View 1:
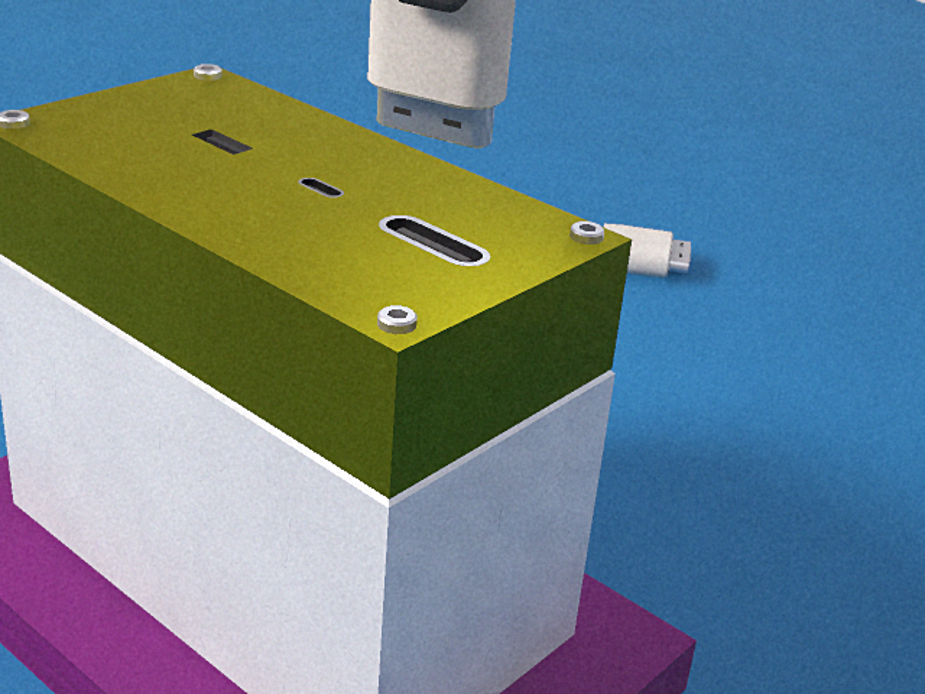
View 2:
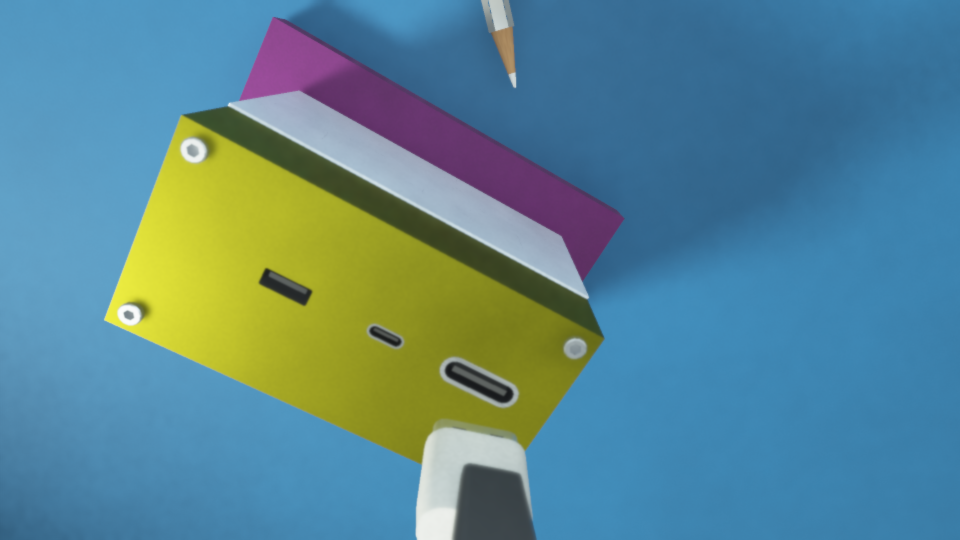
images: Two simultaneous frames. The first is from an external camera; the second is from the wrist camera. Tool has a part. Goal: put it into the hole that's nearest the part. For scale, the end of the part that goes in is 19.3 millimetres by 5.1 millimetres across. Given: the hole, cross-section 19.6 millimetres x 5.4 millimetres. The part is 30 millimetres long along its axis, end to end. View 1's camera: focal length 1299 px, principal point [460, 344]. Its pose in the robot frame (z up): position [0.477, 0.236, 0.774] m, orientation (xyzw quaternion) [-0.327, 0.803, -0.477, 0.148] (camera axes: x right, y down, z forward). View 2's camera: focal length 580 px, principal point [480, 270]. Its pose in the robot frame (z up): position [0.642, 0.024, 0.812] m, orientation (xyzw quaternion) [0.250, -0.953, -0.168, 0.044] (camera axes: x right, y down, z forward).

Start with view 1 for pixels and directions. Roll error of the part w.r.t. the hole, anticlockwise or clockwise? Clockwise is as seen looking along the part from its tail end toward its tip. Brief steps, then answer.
Across its tip, its midline runs from [379, 118] to [489, 145]
Matched to the hole, that would run from [389, 114] to [479, 150]
So it's rolled about 16° anticlockwise
=> anticlockwise

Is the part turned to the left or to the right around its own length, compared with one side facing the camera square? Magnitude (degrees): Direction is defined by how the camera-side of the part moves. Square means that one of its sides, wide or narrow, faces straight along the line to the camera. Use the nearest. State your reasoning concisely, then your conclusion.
Across its tip, its midline runs from [379, 118] to [489, 145]
Square to the camera, that would run from [371, 127] to [494, 136]
So it's rolled about 25° to the left
=> 25 degrees left

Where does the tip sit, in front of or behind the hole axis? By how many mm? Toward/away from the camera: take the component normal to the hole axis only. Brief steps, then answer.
View 1: tip at [433, 131], hole at [433, 239]
View 2: tip at [475, 434], hole at [479, 382]
Let g be the gap along the axis, d the offset away from view 1's camera, and s the offset to the right in view 1
s ≈ -1.2 mm
In view 1 it looks 16.6 mm out along the axis: 0.9 g + 0.43 d = 16.6
In view 2 it looks 11.5 mm out along the axis: 0.52 g - 0.84 d - 0.18 s = 11.5
Solving: g = 19.2 mm, d = -1.6 mm
=> 1.6 mm in front

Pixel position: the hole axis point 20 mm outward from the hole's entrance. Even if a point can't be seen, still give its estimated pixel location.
[441, 123]

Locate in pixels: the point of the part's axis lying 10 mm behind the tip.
[437, 69]

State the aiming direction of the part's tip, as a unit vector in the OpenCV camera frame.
[-0.08, 0.86, 0.50]

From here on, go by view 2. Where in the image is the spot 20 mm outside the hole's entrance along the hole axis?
[479, 429]

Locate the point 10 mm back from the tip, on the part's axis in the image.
[475, 462]

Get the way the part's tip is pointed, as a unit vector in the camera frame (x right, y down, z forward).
[0.00, -0.34, 0.94]

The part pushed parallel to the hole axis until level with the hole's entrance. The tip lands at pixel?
[476, 388]

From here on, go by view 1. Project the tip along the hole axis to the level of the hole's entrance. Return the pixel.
[425, 243]

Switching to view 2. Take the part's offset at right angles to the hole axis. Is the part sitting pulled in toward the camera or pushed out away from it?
Pushed out away from the camera, 1.8 mm.

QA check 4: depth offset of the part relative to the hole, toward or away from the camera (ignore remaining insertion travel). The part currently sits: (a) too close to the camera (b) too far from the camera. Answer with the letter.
b
